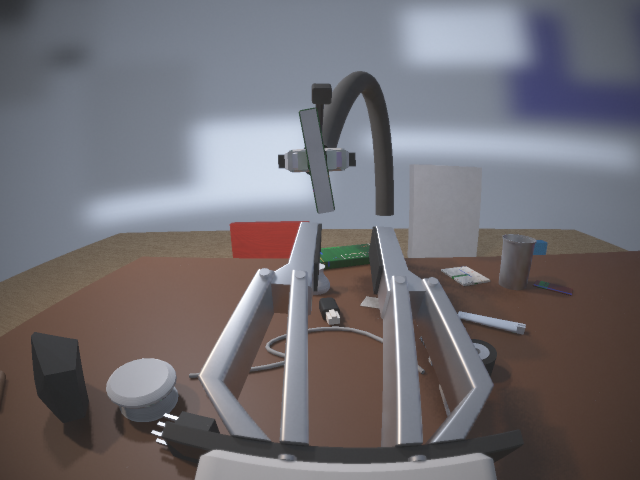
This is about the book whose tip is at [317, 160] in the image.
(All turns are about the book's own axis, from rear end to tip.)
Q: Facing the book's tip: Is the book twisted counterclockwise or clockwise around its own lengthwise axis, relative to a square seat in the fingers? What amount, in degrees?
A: 8° counterclockwise
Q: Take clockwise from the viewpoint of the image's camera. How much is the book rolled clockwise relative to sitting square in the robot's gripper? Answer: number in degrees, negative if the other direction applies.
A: -8
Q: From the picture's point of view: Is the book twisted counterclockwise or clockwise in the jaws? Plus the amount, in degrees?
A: 8° counterclockwise
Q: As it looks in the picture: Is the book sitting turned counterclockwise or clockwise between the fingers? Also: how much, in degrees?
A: 8° counterclockwise
